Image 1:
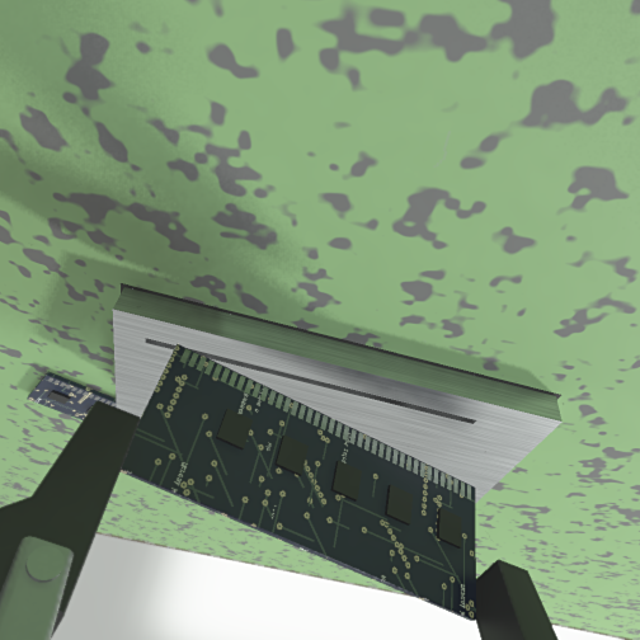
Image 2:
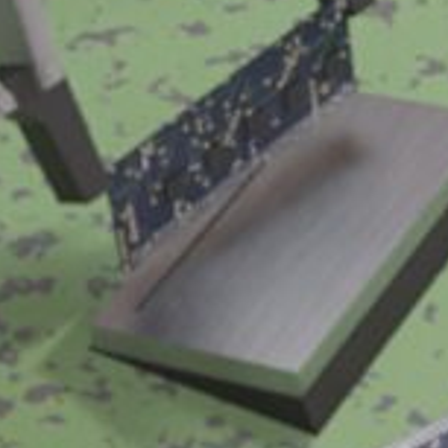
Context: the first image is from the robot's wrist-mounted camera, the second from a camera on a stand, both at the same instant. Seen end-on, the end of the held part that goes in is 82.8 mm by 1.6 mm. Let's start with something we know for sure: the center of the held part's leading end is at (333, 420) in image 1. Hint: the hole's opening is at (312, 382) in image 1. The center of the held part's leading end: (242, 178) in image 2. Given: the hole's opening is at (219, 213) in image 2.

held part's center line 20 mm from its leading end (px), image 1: (317, 501)
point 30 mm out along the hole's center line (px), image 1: (294, 502)
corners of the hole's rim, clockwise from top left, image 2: (291, 126), (297, 127), (142, 308), (135, 306)
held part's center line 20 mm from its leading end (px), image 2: (232, 113)
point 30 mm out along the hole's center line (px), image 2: (203, 110)
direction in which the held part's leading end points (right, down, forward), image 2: [0.19, 0.69, 0.70]
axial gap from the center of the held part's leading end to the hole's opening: 7 mm
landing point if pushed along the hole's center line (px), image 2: (245, 200)
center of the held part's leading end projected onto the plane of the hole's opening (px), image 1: (336, 396)
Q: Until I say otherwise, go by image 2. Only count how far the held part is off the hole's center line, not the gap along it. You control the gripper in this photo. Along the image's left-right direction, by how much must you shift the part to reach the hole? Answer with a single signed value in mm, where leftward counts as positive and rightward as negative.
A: +7 mm
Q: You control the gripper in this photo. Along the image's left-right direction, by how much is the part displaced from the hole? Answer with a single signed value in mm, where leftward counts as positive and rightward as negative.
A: -7 mm
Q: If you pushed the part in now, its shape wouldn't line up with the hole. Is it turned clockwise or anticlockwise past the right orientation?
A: It's turned clockwise past it.
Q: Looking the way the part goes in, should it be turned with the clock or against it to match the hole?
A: Against it
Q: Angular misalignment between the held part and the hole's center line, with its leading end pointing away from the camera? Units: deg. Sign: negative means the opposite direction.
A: 5
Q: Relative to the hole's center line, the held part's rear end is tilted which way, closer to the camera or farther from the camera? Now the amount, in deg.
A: 5° closer
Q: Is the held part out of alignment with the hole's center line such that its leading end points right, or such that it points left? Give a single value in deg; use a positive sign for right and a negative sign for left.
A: 0
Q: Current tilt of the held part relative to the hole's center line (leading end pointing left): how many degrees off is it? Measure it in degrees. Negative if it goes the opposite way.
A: 0
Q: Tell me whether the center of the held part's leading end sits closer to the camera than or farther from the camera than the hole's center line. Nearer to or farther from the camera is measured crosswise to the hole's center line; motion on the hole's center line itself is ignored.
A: farther
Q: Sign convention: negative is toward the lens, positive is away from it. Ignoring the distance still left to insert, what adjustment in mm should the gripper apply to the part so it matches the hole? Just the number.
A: -4
